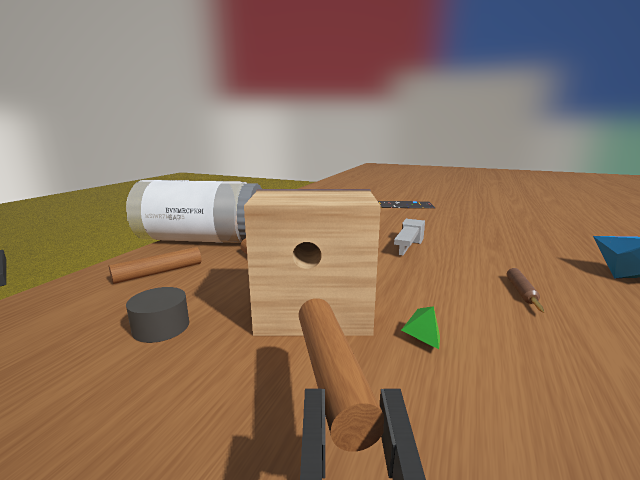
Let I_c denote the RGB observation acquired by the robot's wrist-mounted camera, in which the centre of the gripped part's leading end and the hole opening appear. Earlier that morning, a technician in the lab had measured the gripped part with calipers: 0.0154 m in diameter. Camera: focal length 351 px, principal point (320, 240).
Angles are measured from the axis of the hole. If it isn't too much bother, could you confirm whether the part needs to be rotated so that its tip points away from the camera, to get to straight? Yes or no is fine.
No

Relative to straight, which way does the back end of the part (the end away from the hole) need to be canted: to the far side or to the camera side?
Far side

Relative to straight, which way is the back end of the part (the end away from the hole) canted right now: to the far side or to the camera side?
Camera side

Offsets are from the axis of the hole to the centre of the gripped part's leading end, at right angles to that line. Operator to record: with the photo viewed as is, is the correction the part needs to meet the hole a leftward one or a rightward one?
Leftward

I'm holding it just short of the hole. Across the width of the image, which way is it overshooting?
To the right.

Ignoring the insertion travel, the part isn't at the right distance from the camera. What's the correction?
Bring it closer to the camera.

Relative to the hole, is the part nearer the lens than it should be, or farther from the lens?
Farther

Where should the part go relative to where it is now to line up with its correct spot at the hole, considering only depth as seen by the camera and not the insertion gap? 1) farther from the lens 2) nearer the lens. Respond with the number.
2

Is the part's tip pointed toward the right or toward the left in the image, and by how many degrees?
Toward the left, 10°

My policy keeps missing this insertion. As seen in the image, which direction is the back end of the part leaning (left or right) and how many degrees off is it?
Right, 10 degrees

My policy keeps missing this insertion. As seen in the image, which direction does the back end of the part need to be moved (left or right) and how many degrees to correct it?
Left, 10 degrees
